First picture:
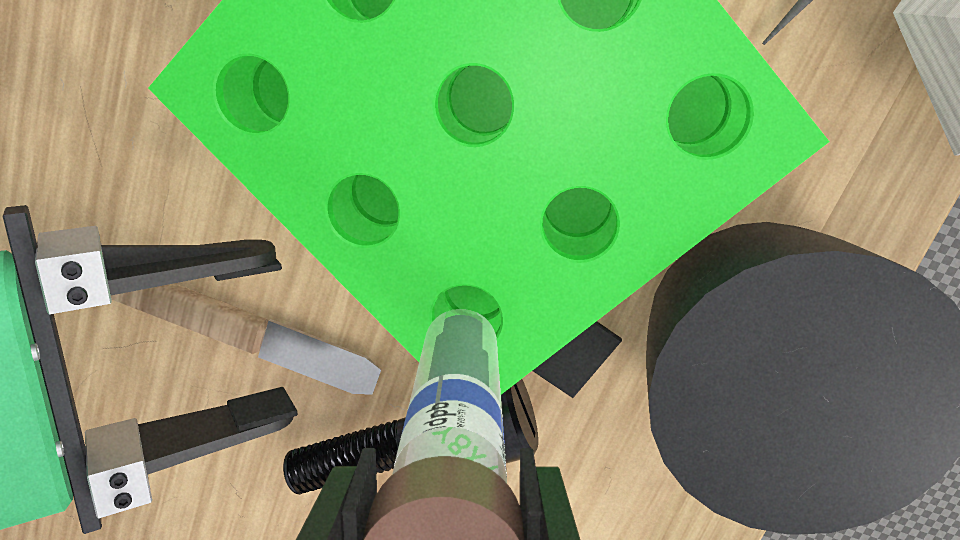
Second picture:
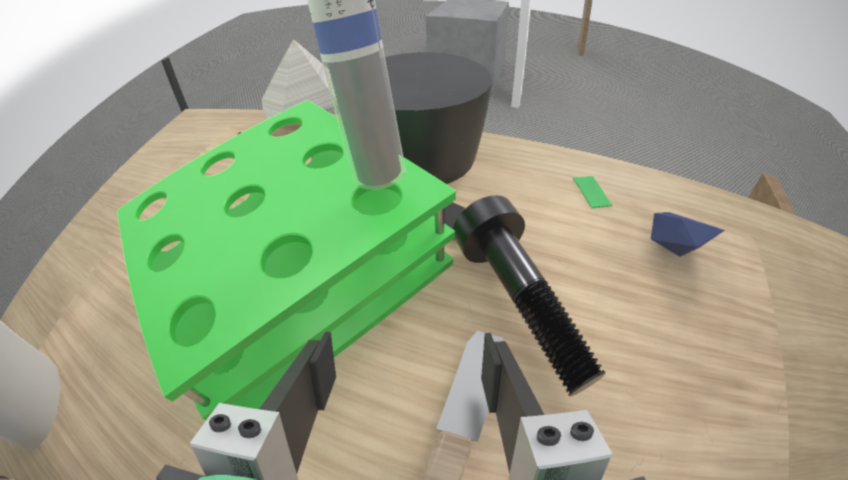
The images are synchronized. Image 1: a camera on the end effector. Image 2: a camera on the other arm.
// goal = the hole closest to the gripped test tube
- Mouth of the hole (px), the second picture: (376, 196)

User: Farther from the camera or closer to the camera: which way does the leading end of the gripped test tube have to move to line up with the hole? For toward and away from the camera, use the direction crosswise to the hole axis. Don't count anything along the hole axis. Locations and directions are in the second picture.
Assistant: Farther

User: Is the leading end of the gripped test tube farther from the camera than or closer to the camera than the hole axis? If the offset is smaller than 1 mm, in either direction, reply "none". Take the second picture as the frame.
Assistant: none

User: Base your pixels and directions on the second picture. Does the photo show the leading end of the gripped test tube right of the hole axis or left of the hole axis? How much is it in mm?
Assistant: 3.0 mm right
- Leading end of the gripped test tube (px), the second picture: (380, 176)
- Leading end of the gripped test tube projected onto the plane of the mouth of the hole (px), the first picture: (465, 327)
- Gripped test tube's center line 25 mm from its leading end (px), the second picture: (368, 124)

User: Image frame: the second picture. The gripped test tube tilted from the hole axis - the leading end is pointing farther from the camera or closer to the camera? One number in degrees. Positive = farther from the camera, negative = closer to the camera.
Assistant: -7

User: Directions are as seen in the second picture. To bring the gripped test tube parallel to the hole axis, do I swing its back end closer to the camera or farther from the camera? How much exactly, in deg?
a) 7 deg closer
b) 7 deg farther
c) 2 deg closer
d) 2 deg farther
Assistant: a
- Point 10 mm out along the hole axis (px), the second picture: (373, 179)
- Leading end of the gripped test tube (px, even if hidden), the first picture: (460, 342)
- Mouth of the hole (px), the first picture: (465, 319)
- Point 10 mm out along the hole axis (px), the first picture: (461, 331)
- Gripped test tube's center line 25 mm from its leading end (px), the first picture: (458, 371)

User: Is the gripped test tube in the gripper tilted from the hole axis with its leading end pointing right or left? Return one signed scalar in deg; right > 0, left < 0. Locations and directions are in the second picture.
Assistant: 4

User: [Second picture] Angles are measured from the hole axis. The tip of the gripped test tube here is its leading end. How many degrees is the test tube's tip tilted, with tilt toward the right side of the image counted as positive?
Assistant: 4°
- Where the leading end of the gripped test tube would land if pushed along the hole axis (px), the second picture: (383, 196)

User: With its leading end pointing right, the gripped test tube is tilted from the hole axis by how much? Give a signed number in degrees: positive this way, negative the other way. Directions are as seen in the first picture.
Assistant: -4

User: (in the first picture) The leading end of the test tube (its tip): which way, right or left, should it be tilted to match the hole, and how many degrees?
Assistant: Right, 4°

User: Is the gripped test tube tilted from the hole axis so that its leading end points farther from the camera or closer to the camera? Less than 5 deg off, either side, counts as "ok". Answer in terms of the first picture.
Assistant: Farther

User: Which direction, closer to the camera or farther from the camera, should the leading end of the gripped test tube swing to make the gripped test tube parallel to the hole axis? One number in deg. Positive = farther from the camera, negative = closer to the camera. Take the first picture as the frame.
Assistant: -7
